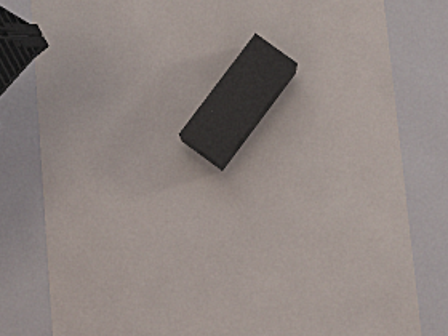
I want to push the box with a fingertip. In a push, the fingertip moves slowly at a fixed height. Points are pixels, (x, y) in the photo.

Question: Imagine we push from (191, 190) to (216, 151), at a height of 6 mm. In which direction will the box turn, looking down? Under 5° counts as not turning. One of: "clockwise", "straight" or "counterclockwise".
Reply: straight
